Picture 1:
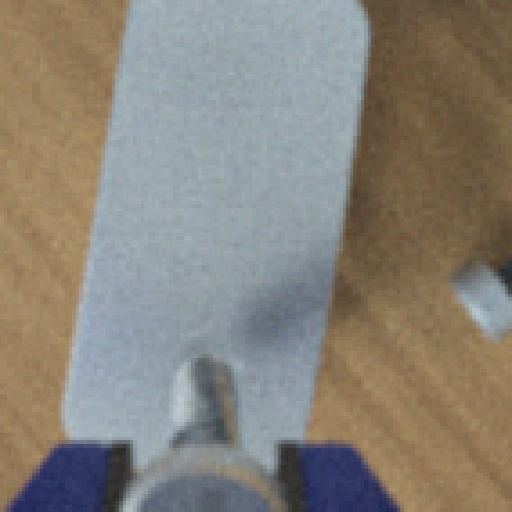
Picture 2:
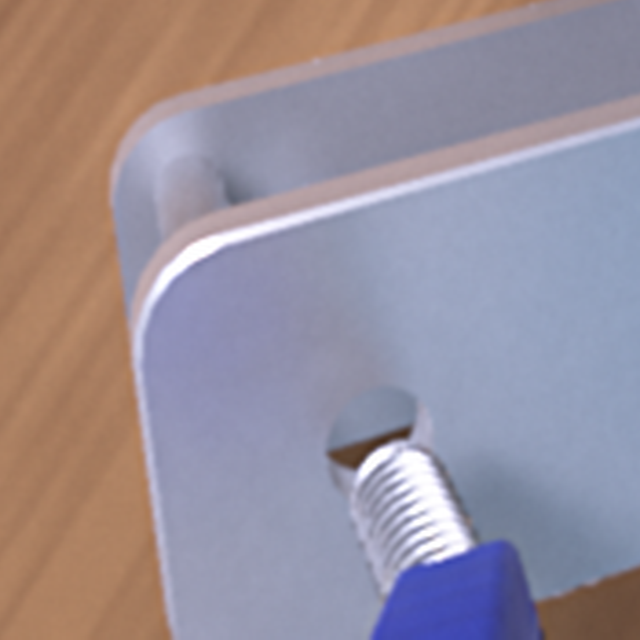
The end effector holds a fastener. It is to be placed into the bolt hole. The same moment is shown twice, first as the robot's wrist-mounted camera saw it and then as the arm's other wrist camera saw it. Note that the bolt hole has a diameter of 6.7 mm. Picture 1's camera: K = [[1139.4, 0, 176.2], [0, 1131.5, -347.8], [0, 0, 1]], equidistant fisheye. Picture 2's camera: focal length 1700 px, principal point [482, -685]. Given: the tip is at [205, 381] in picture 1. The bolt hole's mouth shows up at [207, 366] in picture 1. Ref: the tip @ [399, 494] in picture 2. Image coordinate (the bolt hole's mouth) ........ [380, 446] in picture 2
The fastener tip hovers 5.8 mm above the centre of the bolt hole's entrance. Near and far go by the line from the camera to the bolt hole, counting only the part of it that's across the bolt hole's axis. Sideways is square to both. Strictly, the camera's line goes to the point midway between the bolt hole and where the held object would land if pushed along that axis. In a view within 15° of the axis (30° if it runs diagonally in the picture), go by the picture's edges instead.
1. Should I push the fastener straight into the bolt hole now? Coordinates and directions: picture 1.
Yes. It's lined up and straight, so push it straight in.
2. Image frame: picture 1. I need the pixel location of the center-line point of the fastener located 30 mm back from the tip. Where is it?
[204, 485]
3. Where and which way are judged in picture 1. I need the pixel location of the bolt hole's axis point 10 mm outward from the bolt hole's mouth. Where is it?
[206, 392]
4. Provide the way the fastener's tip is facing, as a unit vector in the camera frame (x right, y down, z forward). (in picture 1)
[0.03, 0.34, 0.94]
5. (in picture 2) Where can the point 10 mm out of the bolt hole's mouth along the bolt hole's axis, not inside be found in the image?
[416, 536]
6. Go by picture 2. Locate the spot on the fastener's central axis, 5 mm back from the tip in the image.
[418, 542]
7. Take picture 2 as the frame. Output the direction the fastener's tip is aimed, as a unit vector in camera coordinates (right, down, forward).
[-0.26, 0.14, 0.96]
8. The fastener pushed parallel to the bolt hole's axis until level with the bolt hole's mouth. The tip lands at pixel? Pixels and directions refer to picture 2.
[379, 444]
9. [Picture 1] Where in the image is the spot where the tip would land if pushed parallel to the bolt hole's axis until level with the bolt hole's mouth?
[205, 366]
